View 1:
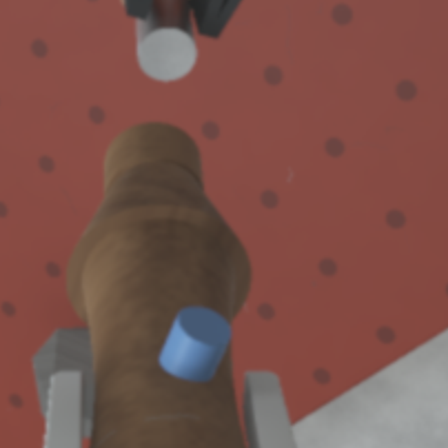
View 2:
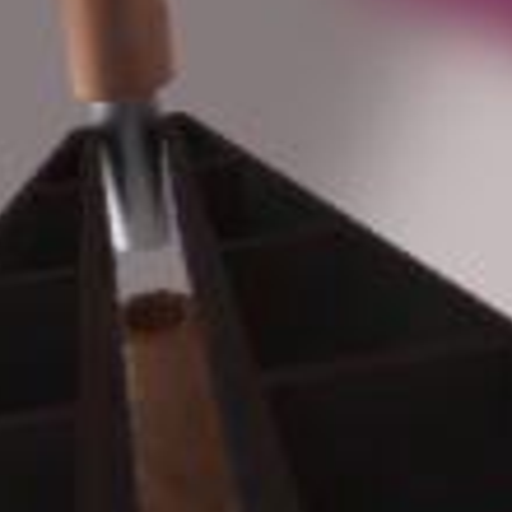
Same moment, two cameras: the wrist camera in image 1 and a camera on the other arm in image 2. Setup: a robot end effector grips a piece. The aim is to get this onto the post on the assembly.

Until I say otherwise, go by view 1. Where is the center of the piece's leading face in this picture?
[152, 162]

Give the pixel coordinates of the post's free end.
[167, 54]

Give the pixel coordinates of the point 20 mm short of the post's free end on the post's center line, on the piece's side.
[173, 119]

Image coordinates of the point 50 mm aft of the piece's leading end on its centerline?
[163, 378]

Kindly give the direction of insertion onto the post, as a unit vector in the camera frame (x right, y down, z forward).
[0.00, -0.66, 0.75]

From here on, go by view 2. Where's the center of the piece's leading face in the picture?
[154, 315]

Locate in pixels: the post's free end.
[145, 234]

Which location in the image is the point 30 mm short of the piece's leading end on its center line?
[176, 471]

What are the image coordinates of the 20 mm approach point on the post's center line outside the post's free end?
[163, 351]

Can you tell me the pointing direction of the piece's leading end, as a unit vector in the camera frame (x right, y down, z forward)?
[-0.11, -0.94, -0.32]

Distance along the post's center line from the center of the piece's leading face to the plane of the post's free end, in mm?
19 mm

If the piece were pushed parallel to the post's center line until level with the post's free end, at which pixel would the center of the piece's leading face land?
[138, 206]

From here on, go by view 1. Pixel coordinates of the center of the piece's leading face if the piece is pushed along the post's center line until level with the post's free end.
[148, 99]

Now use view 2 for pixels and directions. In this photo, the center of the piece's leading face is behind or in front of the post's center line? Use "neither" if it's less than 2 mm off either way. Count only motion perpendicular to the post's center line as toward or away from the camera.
Behind

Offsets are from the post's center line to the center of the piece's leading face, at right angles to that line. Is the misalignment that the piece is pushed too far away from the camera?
Yes

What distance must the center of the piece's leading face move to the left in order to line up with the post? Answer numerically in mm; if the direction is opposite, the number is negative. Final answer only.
0
